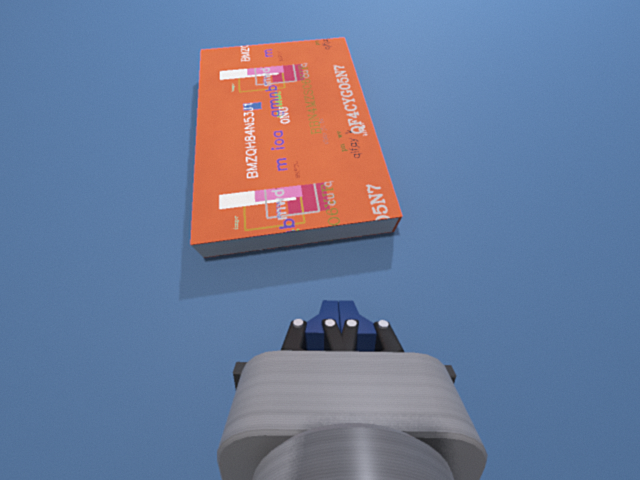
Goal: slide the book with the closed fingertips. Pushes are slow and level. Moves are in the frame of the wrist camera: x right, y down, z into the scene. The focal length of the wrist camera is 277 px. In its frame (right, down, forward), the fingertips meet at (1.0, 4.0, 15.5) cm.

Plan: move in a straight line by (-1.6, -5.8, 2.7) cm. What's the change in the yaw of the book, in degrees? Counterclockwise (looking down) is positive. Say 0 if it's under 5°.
0
